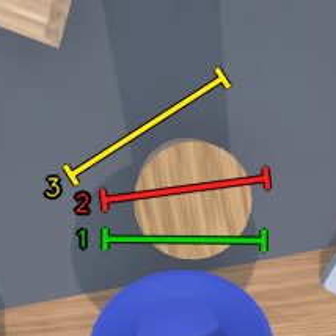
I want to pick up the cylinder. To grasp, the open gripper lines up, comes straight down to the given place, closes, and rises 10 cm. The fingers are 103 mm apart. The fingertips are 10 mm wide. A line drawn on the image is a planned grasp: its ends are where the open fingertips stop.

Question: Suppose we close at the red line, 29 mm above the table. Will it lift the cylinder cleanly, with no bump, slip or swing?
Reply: Yes
